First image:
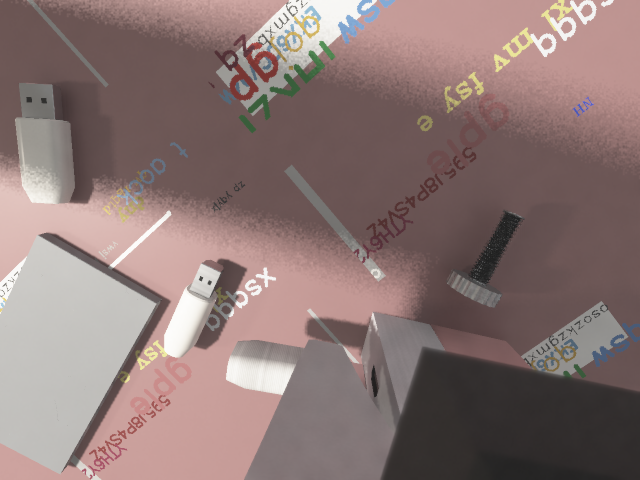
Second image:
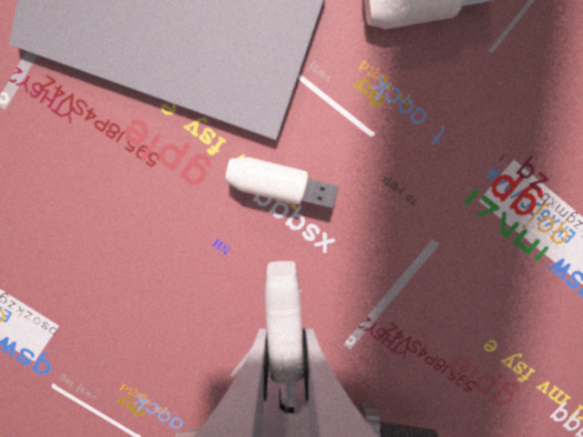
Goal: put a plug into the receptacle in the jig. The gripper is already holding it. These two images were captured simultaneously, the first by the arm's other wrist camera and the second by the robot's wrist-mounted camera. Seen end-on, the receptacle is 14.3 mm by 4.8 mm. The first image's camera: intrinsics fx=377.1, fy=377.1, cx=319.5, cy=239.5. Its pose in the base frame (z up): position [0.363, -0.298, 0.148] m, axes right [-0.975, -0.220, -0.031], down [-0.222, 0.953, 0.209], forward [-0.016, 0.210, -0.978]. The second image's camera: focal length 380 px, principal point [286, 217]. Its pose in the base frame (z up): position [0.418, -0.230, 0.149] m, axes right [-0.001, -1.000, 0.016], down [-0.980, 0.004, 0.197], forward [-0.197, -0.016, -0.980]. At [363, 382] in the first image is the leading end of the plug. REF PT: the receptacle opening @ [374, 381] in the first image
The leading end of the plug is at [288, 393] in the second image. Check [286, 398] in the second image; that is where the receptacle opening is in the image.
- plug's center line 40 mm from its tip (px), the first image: [241, 361]
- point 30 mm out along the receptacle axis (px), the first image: [285, 361]
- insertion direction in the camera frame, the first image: [0.97, 0.22, 0.02]
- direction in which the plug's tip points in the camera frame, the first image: [0.99, 0.17, 0.01]
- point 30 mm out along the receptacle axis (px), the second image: [286, 315]
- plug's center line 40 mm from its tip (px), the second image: [281, 276]
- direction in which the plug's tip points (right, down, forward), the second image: [0.05, 0.98, 0.20]
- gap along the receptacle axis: 3.9 mm
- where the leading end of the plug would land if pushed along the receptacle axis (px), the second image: [288, 403]
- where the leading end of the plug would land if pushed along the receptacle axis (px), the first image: [375, 384]
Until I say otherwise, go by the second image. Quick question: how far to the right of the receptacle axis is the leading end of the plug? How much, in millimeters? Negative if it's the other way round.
0.6
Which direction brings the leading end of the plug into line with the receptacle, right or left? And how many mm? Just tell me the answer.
left, 0.6 mm
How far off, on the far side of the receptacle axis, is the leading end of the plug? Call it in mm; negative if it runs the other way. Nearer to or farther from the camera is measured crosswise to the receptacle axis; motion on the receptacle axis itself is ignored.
-2.7
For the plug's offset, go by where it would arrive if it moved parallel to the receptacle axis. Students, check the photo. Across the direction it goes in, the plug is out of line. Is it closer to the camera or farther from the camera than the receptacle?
Closer
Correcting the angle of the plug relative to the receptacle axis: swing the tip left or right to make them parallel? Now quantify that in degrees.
left, 3 deg
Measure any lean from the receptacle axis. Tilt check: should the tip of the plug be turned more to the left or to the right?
left
